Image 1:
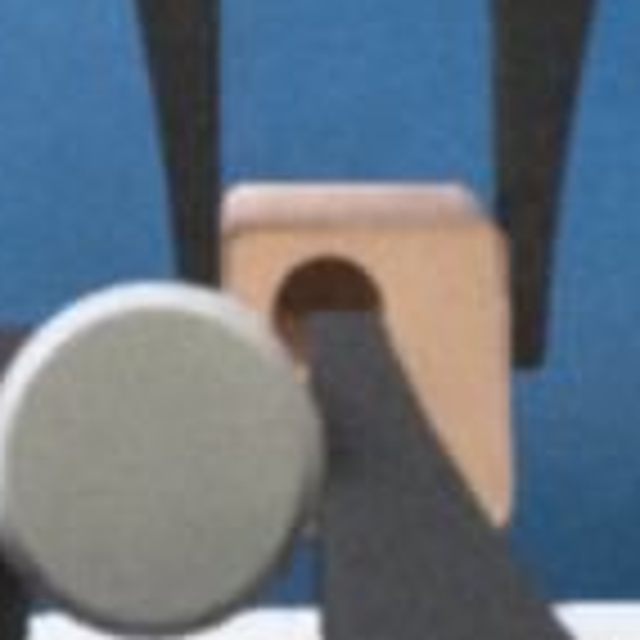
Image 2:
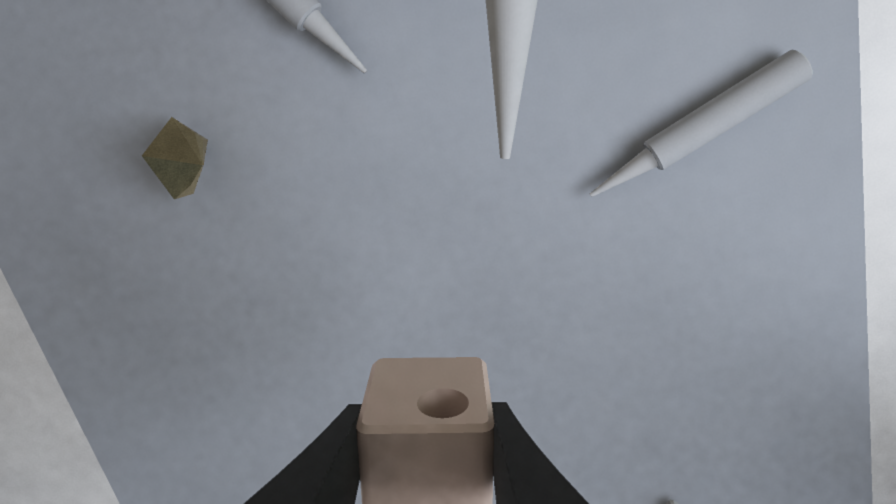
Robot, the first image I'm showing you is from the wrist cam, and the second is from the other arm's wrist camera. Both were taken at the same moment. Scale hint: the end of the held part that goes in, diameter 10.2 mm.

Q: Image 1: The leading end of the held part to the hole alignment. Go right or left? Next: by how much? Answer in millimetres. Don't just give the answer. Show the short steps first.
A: Leading end at [197, 384], hole at [328, 313]
Gap along the axis ≈ 60.3 mm
Pushed straight in, it lands at [207, 281]
Its miss has a component of 120.7 px left
Scale that way ≈ 8.99 px/mm
Offset = 120.7 / 8.99 = 13.4 mm
Final answer: Right, 13.4 mm

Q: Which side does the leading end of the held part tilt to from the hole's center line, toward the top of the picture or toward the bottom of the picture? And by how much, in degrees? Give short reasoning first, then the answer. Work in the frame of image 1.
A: Leading end at [197, 384]
50 mm back along its center line: [182, 409]
If it were straight, that would be at [182, 526]
The difference has a component of 115.7 px toward the top of the picture
At about 15.59 px/mm, that's 115.7 / 15.59 = 7.4 mm
Its back end leans asin(7.4 / 50) = 9° that way, so its leading end points toward the bottom of the picture
Final answer: Down, 9°

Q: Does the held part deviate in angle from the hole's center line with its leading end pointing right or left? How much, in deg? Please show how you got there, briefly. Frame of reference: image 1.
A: Leading end at [197, 384]
50 mm back along its center line: [182, 409]
If it were straight, that would be at [182, 526]
The difference has a component of 0.7 px left
At about 14.96 px/mm, that's 0.7 / 14.96 = 0.0 mm
Its back end leans asin(0.0 / 50) = 0° that way
Final answer: 0°

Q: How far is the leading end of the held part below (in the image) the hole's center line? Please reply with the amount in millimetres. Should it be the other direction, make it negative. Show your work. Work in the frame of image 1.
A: Leading end at [197, 384], hole at [328, 313]
Gap along the axis ≈ 60.3 mm
Pushed straight in, it lands at [207, 281]
Its miss has a component of 32.9 px toward the top of the picture
Scale that way ≈ 9.28 px/mm
Offset = 32.9 / 9.28 = 3.5 mm
Final answer: -3.5
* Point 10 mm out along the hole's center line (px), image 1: [331, 329]
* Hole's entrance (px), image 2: [442, 402]
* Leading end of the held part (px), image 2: [505, 157]
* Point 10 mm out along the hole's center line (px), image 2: [442, 366]
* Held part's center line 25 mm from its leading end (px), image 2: [510, 25]
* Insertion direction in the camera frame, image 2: [0.00, 0.95, 0.31]
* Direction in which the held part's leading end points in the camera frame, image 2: [0.00, 0.89, 0.45]
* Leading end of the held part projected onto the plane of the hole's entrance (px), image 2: [498, 410]

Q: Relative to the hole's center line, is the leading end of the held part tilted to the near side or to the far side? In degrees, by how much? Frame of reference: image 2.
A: Far side, 9°

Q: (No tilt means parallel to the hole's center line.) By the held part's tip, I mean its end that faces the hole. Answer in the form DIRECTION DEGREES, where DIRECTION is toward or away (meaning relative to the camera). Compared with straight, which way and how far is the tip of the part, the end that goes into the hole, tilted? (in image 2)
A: away 9
